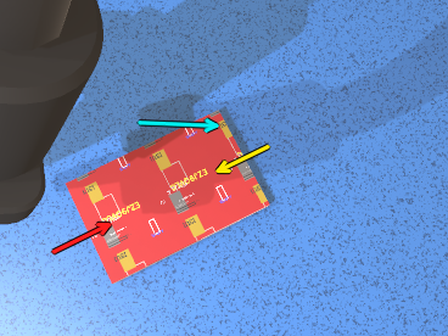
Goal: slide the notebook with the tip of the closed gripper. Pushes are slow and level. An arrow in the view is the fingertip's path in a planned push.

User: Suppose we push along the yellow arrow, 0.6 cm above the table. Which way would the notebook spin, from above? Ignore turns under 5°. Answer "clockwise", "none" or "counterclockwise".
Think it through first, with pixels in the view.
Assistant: The push goes from [267, 146] to [218, 170].
In the view, it goes mostly left.
The center of mass is at [167, 195].
The push's line passes through the center of mass.
Pushing left, through the center of mass, slides it with almost no turn.
Answer: none
